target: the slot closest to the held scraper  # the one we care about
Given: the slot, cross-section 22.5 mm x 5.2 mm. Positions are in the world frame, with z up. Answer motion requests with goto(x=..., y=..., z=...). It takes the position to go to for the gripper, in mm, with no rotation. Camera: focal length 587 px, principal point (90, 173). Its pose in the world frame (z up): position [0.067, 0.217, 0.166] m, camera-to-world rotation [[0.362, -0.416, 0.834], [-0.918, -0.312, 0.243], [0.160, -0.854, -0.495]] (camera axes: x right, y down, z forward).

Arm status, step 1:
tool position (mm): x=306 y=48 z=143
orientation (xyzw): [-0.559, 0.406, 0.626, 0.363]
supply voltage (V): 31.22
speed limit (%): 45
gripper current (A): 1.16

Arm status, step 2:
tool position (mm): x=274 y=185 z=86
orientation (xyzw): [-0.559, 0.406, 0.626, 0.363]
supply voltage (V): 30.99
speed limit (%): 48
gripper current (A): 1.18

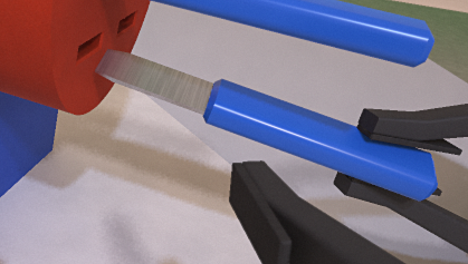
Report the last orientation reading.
[-0.559, 0.406, 0.626, 0.363]
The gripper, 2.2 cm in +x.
goto(x=296, y=185, z=86)
